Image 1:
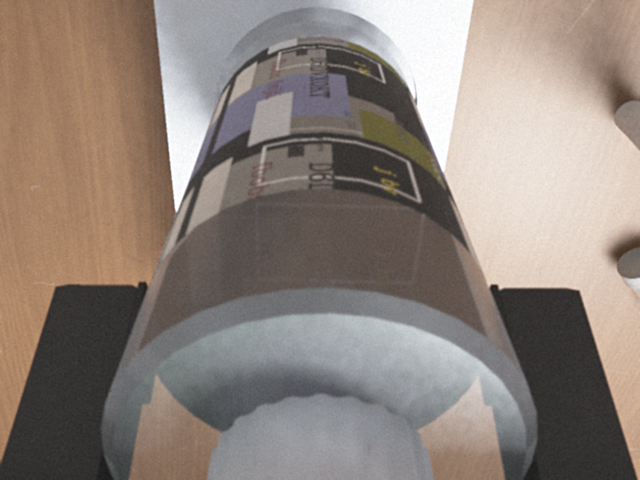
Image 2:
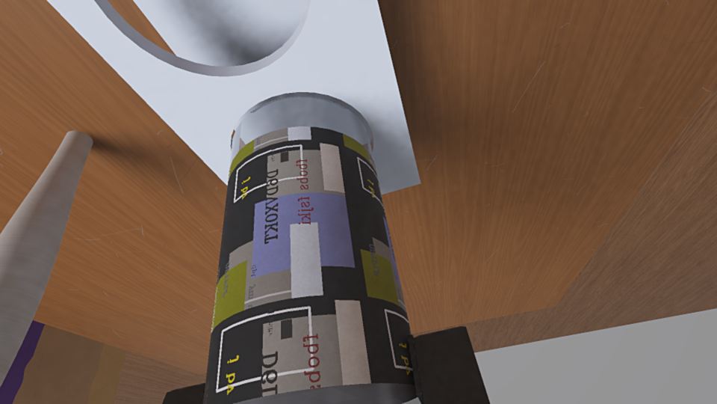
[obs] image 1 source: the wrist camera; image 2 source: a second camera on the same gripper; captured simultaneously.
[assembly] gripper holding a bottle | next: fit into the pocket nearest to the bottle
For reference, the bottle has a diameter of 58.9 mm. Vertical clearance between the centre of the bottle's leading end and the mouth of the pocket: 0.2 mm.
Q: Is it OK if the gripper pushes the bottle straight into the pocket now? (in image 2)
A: No. Shift the bottle 1.4 mm further from the camera. Then push it straight in.
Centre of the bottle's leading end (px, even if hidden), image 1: (316, 118)
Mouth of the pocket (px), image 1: (316, 113)
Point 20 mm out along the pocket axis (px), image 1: (316, 140)
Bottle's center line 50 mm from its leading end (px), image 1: (317, 197)
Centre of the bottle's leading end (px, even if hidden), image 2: (302, 149)
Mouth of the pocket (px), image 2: (304, 151)
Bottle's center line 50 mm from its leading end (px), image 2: (308, 249)
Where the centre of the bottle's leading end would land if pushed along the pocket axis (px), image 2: (302, 149)
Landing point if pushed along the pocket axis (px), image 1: (316, 117)
